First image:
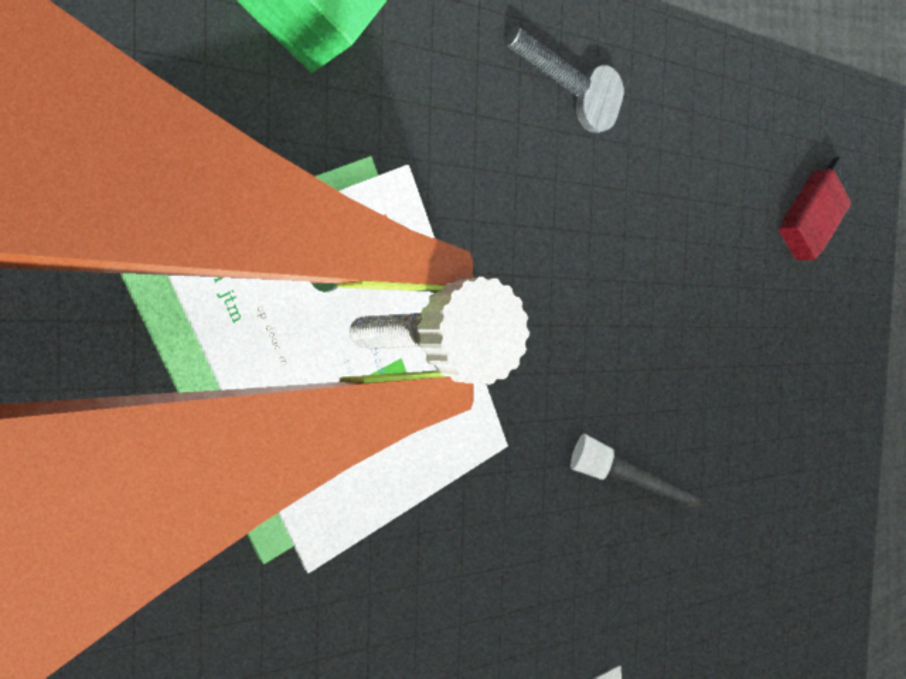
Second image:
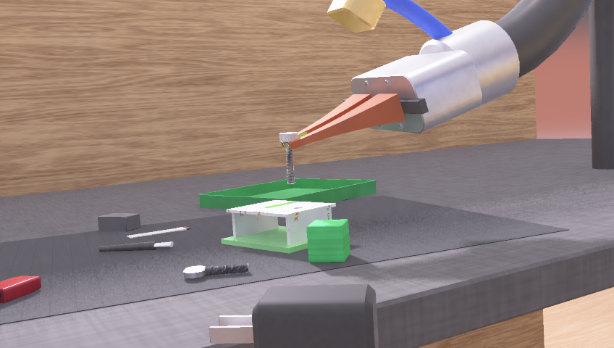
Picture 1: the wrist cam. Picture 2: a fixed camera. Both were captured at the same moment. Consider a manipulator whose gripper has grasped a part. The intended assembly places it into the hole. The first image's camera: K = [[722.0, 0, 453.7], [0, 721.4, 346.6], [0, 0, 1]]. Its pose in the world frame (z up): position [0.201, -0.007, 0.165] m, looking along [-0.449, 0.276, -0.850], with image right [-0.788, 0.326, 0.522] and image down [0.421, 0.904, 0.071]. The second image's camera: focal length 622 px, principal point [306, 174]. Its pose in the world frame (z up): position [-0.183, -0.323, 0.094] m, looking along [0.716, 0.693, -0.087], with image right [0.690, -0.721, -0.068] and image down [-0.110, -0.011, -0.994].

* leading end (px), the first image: [363, 332]
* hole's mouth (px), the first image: [326, 274]
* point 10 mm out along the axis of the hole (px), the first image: [345, 273]
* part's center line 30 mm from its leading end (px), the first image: [449, 331]
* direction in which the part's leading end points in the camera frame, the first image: [-0.53, -0.01, 0.85]
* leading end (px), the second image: [291, 183]
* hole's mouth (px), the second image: [298, 207]
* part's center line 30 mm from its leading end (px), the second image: [289, 145]
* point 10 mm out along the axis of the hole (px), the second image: [297, 194]
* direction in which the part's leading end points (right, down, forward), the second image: [0.05, 0.99, 0.14]
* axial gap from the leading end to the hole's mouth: 1.8 cm
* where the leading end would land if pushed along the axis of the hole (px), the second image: [292, 206]
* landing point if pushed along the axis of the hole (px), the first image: [326, 327]
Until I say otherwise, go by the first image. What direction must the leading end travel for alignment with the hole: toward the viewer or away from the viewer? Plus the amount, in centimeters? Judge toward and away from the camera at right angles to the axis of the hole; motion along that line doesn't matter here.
0.0 cm
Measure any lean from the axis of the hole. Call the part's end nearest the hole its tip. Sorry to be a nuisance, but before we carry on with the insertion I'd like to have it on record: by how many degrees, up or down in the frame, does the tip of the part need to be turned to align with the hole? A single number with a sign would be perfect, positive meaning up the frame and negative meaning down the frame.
+3°
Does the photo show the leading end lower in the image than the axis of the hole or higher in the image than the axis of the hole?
lower
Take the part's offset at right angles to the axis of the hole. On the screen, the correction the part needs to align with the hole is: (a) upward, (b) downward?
(a) upward
